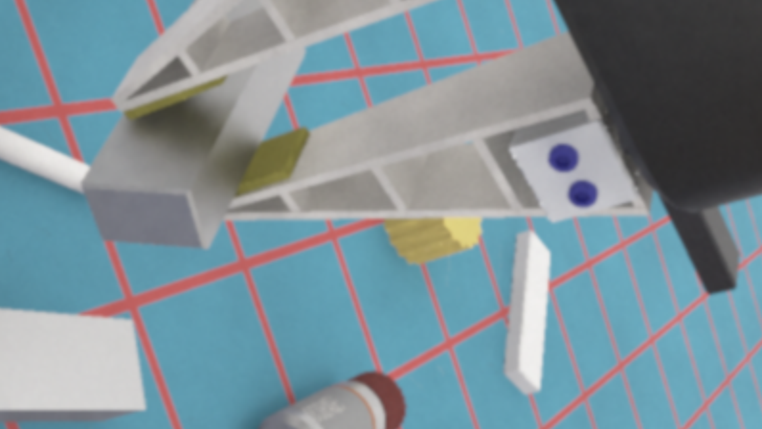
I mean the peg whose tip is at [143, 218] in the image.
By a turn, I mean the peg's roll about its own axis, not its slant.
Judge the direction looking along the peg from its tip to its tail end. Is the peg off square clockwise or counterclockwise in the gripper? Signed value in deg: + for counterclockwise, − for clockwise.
-23
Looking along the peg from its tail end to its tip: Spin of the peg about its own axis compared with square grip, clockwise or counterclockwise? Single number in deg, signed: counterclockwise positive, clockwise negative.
+23
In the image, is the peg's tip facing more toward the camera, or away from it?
toward
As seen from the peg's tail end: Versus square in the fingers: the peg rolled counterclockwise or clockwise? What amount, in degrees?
23° counterclockwise
